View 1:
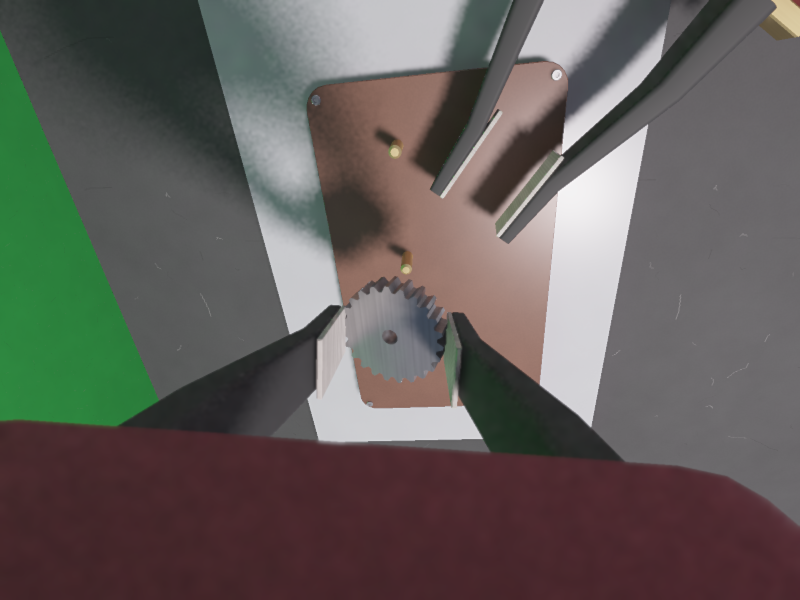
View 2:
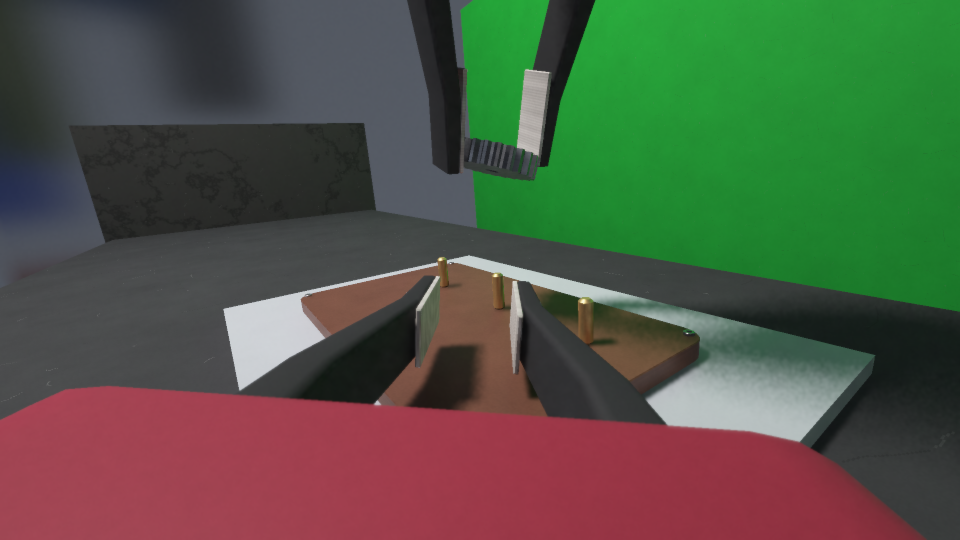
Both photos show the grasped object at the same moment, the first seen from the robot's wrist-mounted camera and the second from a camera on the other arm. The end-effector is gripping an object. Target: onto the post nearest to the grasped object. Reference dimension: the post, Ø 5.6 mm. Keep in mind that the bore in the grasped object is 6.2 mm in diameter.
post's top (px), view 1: (406, 270)
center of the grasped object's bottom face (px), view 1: (399, 324)
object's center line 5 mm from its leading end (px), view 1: (394, 330)
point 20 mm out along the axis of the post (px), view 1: (404, 289)
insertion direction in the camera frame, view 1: [0.06, -0.49, 0.87]
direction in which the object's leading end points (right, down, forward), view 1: [0.35, -0.42, 0.84]
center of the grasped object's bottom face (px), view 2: (491, 170)
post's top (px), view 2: (497, 273)
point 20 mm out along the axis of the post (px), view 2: (494, 232)
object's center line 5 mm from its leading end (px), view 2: (494, 159)
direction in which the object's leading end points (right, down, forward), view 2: [-0.21, 0.97, 0.14]
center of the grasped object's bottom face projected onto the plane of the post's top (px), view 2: (498, 273)
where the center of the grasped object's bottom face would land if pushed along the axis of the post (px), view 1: (404, 270)

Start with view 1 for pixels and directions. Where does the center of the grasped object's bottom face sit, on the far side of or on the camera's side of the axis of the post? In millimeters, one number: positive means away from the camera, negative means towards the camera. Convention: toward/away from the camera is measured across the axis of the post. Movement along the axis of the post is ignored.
0

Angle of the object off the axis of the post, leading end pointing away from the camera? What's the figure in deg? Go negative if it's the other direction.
1

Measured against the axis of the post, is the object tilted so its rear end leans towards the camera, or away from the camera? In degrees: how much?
towards, 1 degree
